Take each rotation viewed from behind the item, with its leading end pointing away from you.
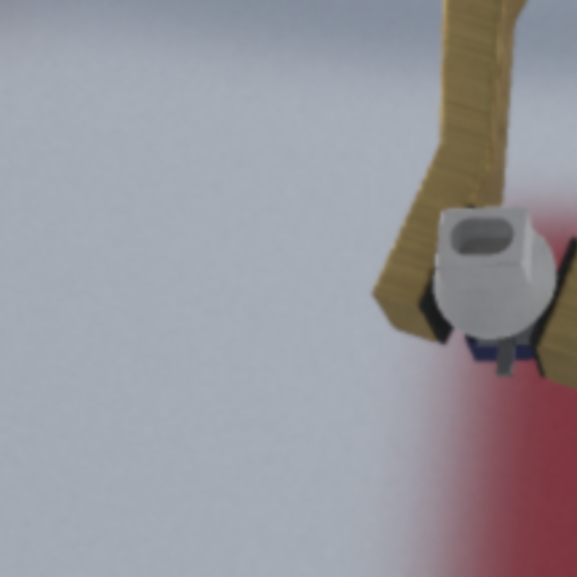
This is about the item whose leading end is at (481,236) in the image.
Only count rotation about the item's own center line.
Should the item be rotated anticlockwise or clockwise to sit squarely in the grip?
anticlockwise
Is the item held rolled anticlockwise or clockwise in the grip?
clockwise
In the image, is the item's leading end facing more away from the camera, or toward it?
toward
